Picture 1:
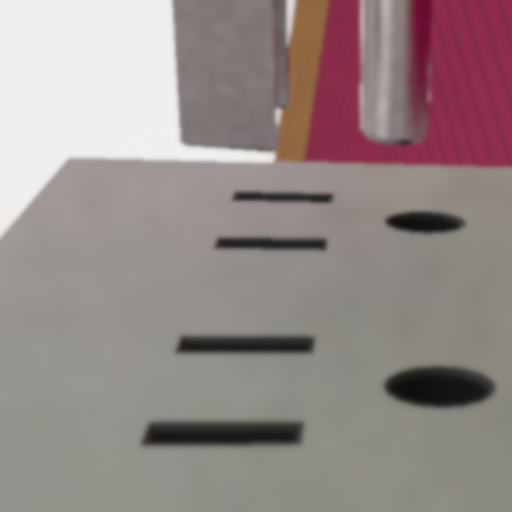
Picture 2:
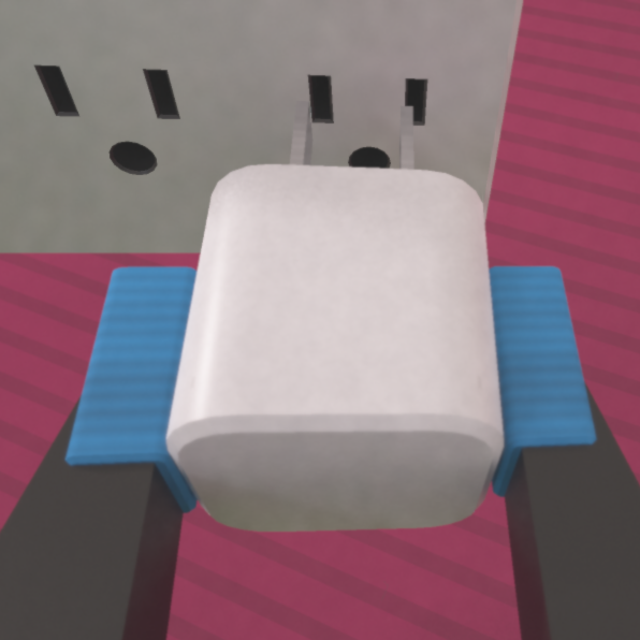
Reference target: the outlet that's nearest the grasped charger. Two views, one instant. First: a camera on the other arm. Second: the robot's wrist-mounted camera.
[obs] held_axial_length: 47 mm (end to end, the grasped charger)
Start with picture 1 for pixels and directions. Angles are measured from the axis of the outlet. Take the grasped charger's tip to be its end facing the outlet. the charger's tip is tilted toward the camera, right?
no
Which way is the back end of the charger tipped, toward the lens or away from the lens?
Toward the lens
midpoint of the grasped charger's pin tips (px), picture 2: (356, 151)
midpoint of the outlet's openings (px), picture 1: (347, 220)
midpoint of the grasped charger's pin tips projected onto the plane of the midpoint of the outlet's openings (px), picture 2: (356, 118)
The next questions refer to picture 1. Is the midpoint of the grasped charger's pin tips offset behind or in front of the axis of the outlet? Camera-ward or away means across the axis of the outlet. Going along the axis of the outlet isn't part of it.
in front
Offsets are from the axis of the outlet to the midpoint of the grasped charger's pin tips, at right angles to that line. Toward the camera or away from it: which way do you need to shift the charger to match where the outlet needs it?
Away
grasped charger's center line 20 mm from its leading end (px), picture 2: (352, 270)
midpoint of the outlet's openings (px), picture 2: (369, 131)
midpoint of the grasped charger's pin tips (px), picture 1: (311, 131)
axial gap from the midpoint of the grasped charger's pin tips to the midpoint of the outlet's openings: 6.8 mm
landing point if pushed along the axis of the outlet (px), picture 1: (316, 226)
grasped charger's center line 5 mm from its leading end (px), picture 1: (310, 58)
